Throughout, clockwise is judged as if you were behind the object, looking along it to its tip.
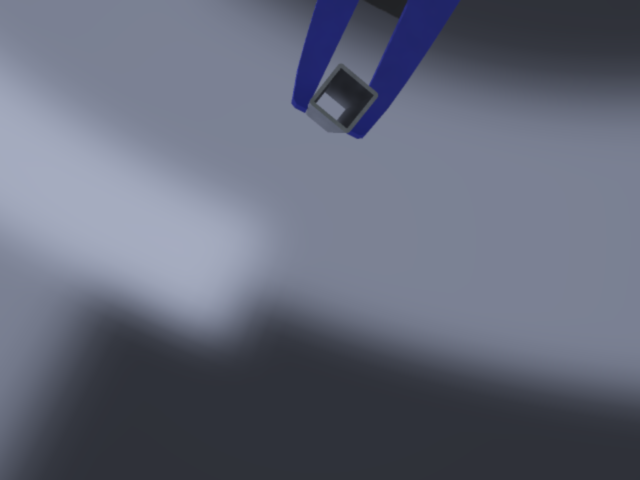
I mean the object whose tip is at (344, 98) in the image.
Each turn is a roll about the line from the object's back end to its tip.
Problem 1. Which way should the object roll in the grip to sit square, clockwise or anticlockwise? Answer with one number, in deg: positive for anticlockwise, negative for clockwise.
-13
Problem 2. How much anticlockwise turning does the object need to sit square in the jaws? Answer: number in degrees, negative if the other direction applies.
-13
